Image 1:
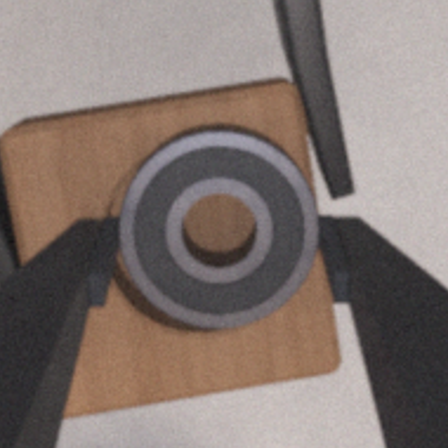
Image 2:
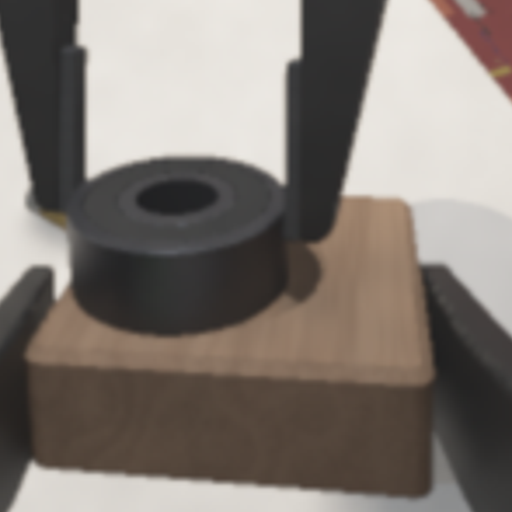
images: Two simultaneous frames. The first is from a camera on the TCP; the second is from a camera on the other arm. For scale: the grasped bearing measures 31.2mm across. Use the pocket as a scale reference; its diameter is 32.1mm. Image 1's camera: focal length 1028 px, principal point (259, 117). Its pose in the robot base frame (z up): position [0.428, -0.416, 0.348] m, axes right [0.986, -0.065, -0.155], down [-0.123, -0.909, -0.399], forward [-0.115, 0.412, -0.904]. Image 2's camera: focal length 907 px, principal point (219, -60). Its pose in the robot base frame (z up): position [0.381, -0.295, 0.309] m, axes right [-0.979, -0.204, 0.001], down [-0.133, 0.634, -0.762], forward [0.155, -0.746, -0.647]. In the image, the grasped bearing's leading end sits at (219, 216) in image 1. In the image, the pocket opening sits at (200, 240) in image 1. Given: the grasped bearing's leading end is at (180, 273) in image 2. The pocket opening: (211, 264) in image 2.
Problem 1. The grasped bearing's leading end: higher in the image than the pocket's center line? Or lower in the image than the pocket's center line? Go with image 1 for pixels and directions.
higher
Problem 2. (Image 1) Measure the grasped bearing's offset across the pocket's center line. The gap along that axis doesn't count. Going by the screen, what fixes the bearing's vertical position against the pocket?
Bring it lower
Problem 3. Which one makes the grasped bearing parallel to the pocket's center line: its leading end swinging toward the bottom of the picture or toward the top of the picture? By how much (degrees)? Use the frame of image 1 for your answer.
up, 1°
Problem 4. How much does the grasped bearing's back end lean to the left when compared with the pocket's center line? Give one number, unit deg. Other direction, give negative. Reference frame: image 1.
0
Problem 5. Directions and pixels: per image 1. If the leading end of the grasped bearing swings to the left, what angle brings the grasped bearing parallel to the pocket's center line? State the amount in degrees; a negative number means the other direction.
0
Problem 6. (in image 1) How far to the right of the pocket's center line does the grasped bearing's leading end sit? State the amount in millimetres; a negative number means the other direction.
+3.2
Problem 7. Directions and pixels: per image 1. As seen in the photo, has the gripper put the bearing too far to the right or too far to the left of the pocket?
It has put it too far to the right.
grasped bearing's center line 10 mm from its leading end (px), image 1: (219, 228)
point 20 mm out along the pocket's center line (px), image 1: (198, 272)
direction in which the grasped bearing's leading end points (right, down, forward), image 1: [-0.04, -0.10, 0.99]
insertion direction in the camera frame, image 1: [-0.05, -0.12, 0.99]
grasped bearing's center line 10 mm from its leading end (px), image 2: (177, 207)
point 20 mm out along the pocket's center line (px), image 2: (205, 133)
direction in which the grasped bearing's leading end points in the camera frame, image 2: [0.04, 0.99, 0.16]
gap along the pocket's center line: 0.5 mm
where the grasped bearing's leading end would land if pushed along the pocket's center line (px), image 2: (180, 276)
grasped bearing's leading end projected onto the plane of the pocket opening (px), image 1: (219, 215)
